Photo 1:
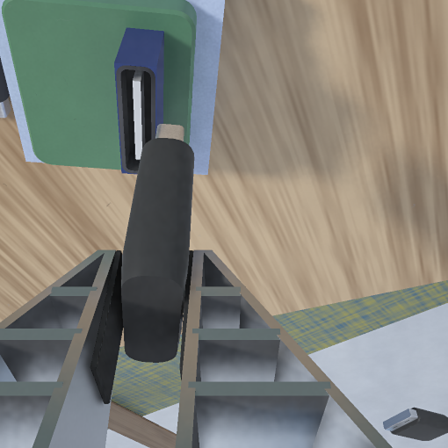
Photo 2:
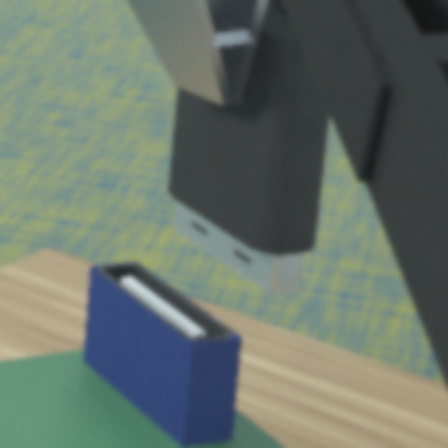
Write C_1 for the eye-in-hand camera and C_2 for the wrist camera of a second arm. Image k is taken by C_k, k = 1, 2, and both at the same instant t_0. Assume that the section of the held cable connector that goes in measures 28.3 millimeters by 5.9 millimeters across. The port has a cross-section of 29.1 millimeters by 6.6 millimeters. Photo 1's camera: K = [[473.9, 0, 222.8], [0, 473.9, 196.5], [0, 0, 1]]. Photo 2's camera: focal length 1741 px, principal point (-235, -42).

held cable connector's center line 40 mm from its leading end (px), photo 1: (151, 321)
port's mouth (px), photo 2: (162, 300)
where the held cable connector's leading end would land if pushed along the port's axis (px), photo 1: (171, 149)
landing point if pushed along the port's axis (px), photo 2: (229, 310)
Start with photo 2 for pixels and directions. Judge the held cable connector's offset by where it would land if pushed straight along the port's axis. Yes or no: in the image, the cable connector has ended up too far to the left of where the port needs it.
No
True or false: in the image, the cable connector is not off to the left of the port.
True
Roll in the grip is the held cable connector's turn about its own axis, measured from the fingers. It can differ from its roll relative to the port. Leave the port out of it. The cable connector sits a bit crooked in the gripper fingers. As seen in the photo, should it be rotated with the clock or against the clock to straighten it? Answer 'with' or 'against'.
against
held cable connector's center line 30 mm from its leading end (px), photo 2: (252, 80)
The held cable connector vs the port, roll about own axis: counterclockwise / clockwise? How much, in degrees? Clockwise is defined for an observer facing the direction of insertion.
clockwise, 1°
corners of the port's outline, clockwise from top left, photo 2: (99, 268), (133, 264), (230, 334), (194, 339)
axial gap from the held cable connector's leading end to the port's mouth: 9.0 mm
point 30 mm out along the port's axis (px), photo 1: (116, 214)
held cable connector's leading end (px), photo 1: (168, 173)
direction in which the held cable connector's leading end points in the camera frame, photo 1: [-0.01, -0.69, 0.72]
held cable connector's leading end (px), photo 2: (234, 258)
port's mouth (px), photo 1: (137, 124)
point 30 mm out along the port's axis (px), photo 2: (177, 126)
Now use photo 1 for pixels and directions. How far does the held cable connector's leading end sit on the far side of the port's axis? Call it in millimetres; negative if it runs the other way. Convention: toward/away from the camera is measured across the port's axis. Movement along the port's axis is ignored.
+5.5
